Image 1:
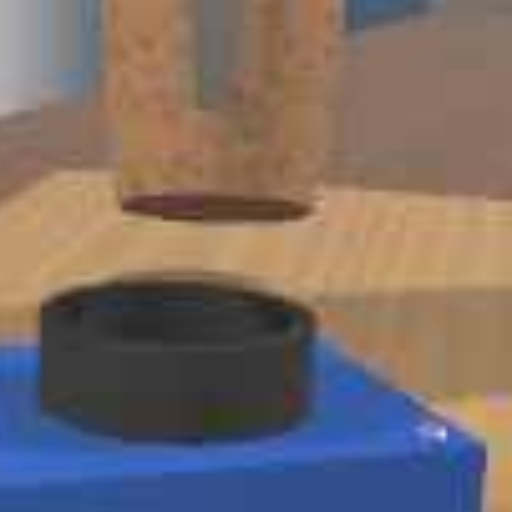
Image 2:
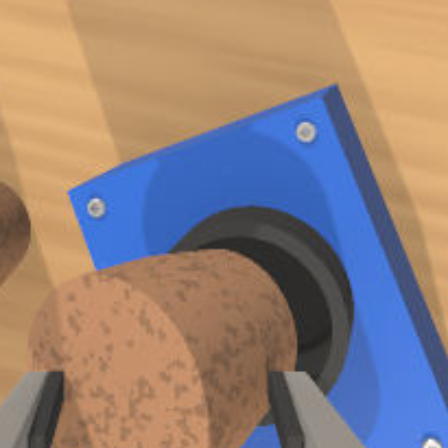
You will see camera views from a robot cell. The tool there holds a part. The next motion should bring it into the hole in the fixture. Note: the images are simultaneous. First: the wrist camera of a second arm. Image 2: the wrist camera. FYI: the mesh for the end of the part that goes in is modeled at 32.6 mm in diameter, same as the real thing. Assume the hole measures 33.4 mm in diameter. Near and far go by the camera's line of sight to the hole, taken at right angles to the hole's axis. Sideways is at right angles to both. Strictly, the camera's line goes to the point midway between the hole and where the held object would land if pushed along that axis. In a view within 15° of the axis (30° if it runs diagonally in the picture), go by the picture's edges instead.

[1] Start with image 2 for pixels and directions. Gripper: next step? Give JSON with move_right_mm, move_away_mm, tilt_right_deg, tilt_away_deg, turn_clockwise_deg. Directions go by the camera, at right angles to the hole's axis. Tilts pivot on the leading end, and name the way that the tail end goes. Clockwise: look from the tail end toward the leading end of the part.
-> {"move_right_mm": 2.3, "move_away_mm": 4.0, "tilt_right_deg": 17, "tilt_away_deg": -11, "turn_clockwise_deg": 0}
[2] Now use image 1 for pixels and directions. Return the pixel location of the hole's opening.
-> (177, 313)
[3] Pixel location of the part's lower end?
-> (214, 209)
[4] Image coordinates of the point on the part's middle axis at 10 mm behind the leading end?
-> (217, 140)
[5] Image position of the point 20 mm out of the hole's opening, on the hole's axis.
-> (183, 176)
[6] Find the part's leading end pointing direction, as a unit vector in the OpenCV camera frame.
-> [-0.04, 0.99, -0.14]
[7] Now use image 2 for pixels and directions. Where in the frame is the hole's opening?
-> (244, 323)
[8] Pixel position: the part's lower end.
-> (227, 327)
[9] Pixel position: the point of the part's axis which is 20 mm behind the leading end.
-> (158, 367)
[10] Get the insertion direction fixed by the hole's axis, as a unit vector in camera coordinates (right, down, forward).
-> [0.28, -0.01, 0.96]
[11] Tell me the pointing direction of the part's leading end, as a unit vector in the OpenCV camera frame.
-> [0.60, -0.02, 0.80]
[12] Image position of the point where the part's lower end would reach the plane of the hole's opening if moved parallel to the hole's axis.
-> (244, 299)
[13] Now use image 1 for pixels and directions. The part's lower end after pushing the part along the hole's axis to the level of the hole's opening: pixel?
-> (209, 314)
